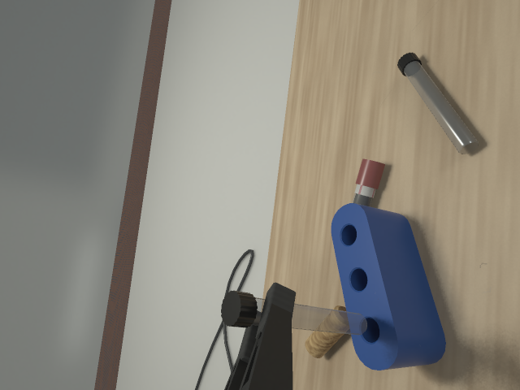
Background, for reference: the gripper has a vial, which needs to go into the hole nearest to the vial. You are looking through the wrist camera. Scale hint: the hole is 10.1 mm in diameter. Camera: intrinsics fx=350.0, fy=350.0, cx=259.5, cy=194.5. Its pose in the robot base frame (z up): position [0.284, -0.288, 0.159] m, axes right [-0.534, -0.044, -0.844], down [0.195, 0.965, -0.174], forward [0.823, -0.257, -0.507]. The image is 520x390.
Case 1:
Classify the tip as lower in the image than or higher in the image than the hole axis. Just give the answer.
higher

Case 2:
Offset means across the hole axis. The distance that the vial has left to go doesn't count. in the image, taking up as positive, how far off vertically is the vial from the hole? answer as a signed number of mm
+2.5 mm

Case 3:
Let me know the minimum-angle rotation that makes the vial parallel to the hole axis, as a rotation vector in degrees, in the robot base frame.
[-6, 7, 0]

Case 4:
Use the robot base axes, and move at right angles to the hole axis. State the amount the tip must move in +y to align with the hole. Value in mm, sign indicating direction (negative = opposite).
+2.6

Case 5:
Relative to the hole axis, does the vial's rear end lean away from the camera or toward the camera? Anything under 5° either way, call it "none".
toward

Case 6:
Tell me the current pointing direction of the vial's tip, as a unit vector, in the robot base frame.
[0.12, 0.10, -0.99]

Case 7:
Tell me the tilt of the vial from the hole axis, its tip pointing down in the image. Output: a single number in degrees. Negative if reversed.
+5

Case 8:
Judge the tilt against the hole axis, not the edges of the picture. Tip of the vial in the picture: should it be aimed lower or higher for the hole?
higher

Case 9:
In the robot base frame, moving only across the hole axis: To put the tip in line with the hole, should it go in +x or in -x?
+x

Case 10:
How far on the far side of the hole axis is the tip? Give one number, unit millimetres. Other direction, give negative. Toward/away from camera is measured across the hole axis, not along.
-1.3

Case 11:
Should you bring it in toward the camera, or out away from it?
Out away from it
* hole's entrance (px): (369, 330)
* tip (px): (359, 324)
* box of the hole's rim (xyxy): [360, 317, 378, 342]
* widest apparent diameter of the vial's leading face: 20 px
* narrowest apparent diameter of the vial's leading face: 15 px
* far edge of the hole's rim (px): (360, 330)
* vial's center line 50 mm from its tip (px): (270, 313)
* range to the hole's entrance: 16.8 cm
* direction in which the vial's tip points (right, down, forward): [0.77, 0.29, 0.58]
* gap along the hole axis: 7.1 mm
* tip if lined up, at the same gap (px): (357, 330)
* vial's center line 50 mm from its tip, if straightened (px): (258, 326)
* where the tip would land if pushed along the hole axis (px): (370, 323)
